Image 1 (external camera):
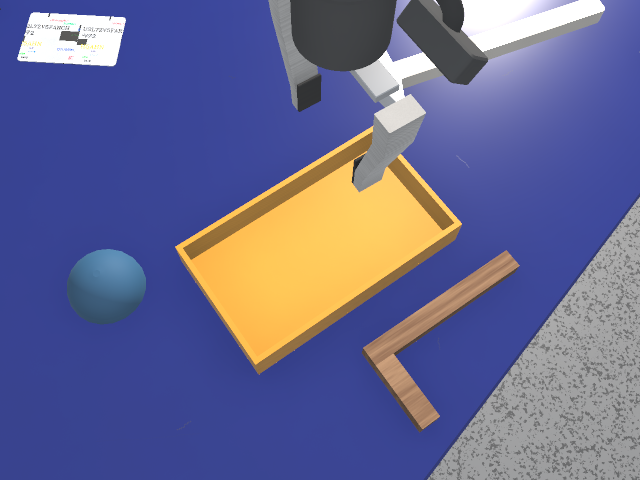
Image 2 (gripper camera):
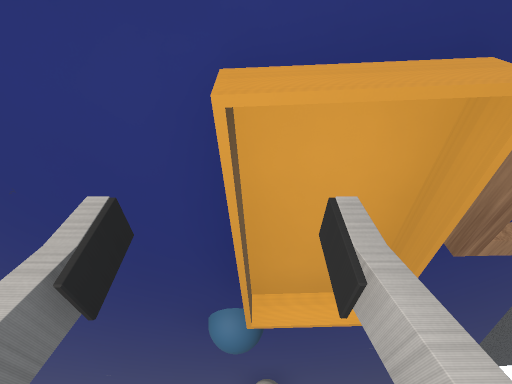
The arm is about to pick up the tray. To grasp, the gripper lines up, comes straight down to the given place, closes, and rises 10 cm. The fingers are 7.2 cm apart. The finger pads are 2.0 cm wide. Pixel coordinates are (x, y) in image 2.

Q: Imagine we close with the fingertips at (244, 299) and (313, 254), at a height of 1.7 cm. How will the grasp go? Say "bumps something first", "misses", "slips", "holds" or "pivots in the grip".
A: bumps something first
